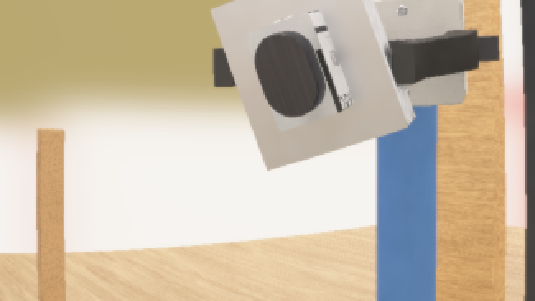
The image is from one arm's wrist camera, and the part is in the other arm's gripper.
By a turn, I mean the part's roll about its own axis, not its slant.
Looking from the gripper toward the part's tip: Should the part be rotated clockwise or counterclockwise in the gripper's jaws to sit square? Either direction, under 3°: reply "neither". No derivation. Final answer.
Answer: Counterclockwise
